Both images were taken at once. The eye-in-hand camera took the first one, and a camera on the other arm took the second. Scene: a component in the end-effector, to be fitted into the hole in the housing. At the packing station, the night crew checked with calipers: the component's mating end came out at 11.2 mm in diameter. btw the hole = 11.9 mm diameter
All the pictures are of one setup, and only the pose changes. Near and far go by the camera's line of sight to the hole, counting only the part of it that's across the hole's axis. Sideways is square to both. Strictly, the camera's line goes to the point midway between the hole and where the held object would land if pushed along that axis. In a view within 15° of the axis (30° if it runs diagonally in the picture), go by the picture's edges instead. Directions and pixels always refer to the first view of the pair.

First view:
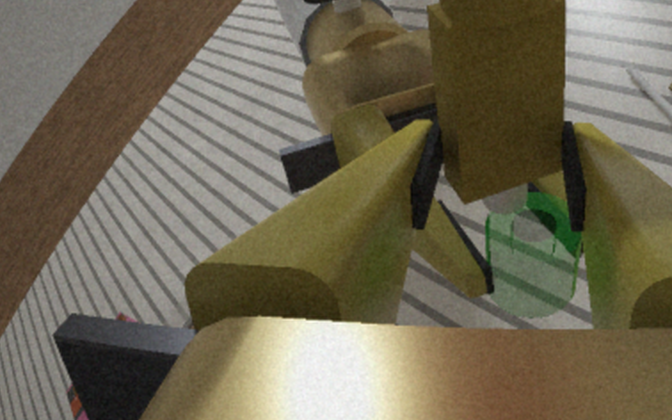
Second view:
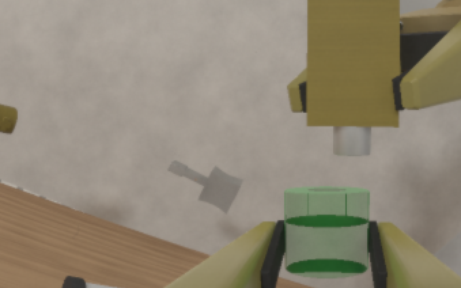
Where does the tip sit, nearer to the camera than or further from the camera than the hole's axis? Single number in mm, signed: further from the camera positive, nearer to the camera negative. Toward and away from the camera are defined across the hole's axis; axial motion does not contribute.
-1.4
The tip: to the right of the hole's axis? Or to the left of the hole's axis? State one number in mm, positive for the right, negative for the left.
-7.6
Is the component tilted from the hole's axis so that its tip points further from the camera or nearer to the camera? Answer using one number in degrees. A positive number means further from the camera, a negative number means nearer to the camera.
-3.2
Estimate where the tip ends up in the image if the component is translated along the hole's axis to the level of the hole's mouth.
(504, 228)

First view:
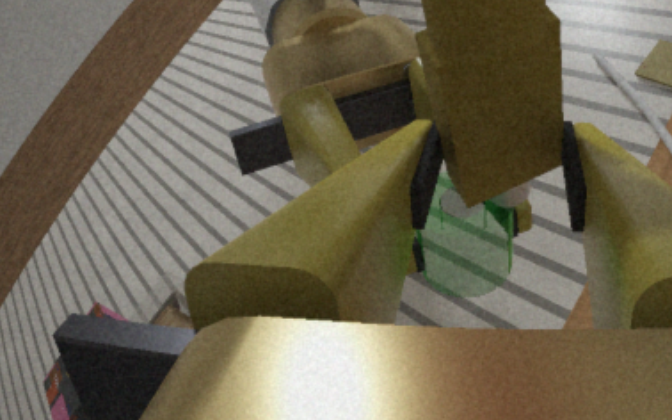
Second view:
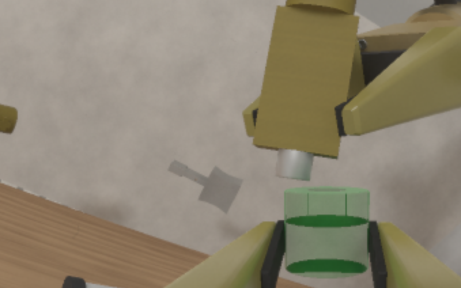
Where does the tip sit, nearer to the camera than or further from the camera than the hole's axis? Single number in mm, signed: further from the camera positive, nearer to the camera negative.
0.4
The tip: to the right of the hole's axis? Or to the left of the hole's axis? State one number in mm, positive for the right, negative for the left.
11.7
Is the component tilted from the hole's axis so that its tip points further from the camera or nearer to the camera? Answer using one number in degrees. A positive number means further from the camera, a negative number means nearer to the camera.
9.0
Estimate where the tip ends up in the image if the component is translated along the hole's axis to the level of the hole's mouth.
(508, 198)

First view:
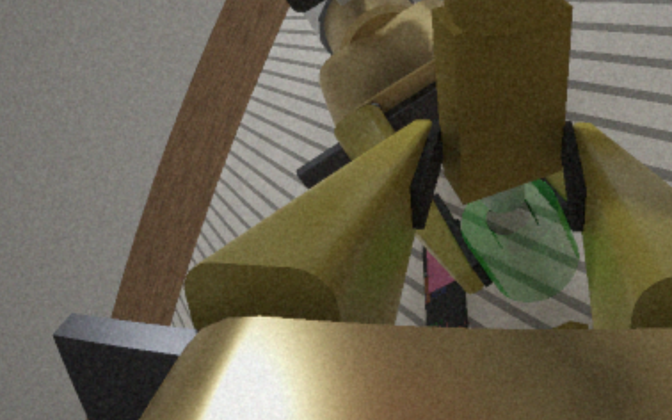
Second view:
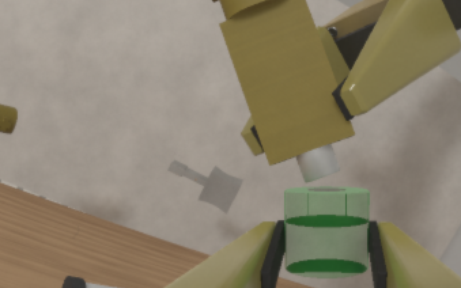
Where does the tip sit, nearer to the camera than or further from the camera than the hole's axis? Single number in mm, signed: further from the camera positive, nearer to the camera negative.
2.4
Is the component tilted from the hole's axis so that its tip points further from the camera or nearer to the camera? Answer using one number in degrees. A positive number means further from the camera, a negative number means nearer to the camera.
-0.9
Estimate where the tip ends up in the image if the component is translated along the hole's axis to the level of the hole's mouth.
(507, 206)

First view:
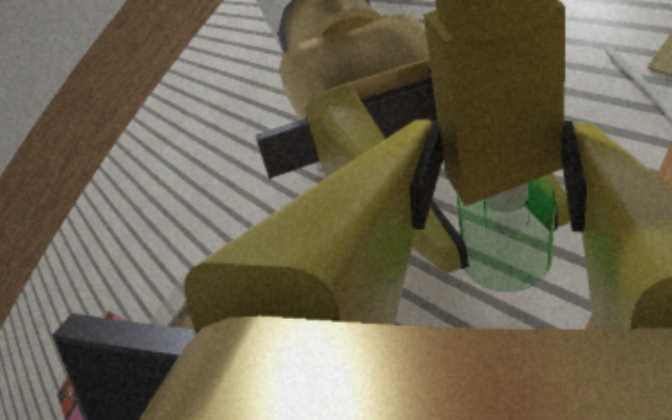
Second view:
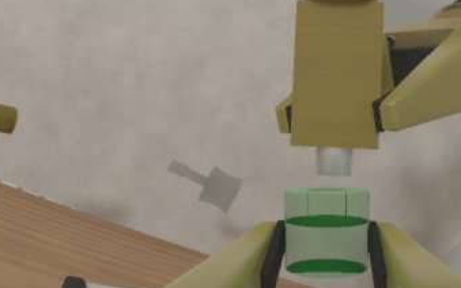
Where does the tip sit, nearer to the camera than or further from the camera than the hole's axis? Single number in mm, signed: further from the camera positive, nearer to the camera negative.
-4.2
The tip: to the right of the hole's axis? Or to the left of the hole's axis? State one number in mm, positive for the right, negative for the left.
-0.1
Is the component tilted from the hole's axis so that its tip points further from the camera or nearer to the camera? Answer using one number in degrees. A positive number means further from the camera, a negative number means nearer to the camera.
0.8
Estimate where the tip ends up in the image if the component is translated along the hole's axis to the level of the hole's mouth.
(506, 208)

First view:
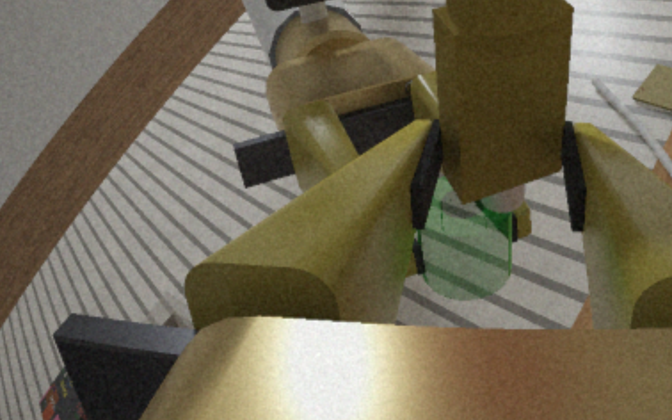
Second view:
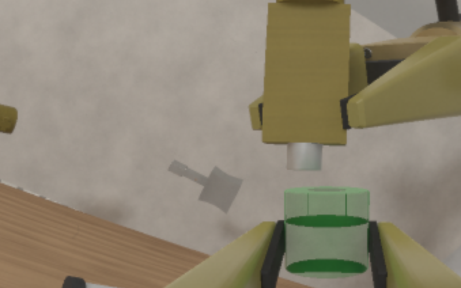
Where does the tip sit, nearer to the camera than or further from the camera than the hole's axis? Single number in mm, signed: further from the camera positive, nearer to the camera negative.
-4.4
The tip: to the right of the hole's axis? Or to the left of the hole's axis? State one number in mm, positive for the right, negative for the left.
10.0
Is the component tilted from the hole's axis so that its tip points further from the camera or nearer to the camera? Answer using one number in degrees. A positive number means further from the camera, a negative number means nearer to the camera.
4.0
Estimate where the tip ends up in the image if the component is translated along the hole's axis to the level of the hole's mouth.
(502, 213)

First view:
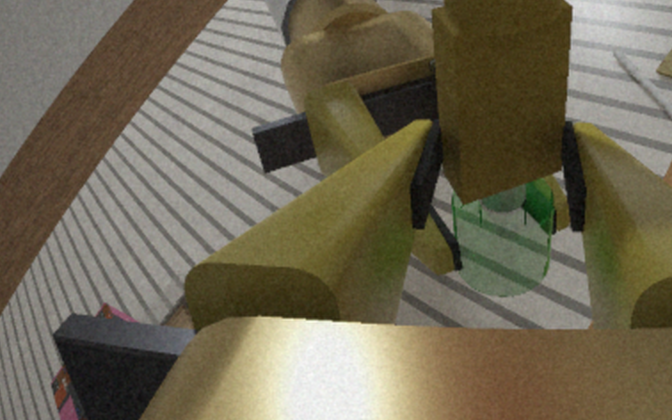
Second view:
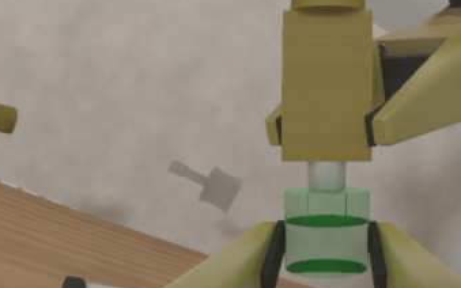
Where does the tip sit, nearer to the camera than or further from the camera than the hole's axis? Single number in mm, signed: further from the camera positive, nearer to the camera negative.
0.0
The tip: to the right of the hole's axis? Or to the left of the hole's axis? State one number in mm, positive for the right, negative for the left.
0.0
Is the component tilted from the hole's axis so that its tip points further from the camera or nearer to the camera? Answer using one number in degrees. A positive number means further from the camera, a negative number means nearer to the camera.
0.0
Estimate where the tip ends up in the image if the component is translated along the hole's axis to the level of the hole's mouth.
(502, 198)
